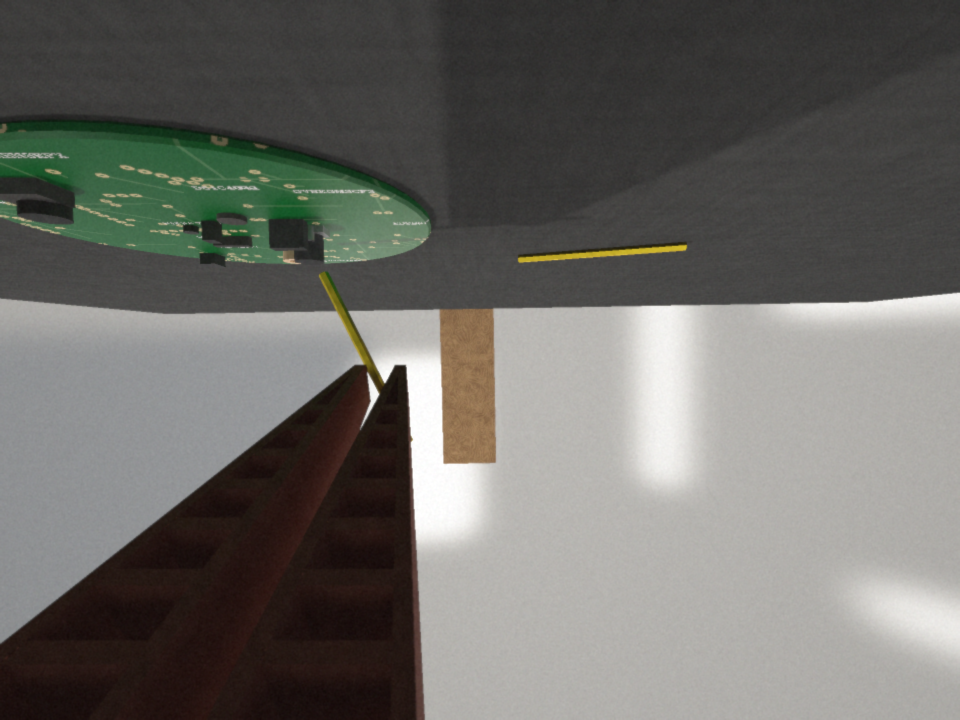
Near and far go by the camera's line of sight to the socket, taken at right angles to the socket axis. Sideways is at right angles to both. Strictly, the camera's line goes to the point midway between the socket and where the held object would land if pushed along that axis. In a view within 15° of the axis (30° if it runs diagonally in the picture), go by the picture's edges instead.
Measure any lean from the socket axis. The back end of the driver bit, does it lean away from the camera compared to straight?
No
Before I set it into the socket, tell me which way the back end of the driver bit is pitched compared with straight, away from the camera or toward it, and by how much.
Toward the camera by 12°
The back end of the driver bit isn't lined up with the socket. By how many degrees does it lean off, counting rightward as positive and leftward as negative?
+23°
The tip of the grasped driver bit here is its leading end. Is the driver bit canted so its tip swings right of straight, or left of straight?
Left
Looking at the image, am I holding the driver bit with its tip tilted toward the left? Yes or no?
Yes
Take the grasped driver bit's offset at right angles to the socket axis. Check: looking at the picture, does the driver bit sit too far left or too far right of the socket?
Too far right
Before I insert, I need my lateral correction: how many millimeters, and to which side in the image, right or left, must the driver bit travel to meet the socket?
7.4 mm, left
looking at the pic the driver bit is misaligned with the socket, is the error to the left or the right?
to the right
